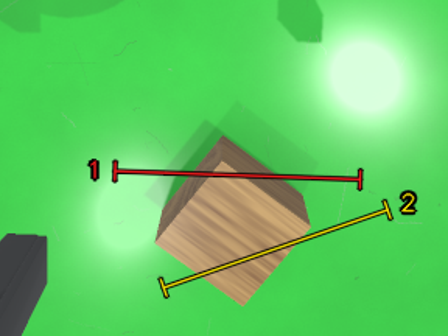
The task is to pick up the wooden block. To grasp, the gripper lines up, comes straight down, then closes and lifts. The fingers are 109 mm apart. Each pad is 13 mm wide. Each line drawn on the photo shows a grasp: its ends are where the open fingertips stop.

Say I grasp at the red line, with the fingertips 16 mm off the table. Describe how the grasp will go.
It slips out as the fingers close.
